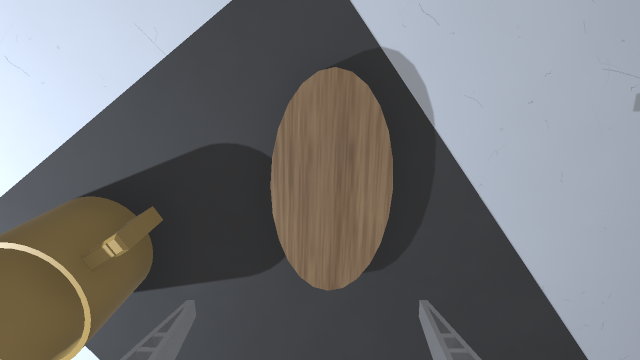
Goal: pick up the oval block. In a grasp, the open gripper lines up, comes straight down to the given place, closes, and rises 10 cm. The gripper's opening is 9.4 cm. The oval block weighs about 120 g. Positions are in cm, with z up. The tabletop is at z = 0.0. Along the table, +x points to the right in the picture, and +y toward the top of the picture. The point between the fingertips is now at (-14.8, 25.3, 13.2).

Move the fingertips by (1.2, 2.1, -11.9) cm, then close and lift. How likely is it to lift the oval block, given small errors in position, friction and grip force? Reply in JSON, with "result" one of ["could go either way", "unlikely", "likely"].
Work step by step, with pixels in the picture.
Open fingertips: (265, 183) and (399, 182)
Their height above the table: 1.3 cm
Way in: clear.
The fingers overlap it by 0.7 cm from their tips.
Width at the pads: 8.3 cm
Once gripped, the pads press on it head-on.
Weight: about 120 g
Center of mass: (331, 183), 0.2 cm horizontally from the middle of where it's gripped
The pads can hold that.
Answer: {"result": "likely"}

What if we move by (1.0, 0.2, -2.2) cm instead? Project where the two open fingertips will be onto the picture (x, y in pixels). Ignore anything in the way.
(231, 276) and (429, 276)

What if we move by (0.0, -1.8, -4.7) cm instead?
(226, 286) and (397, 286)

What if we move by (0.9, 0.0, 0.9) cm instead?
(211, 321) and (448, 322)

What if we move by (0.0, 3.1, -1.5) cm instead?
(200, 226) and (416, 225)
